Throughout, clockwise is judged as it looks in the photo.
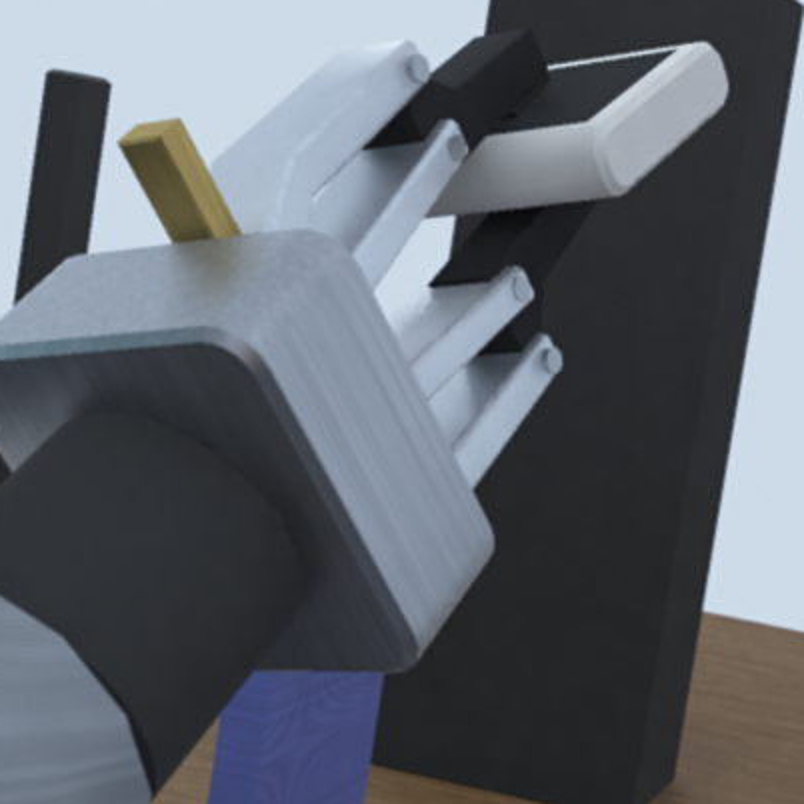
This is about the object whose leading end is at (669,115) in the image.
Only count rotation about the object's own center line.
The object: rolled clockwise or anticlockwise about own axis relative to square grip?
clockwise
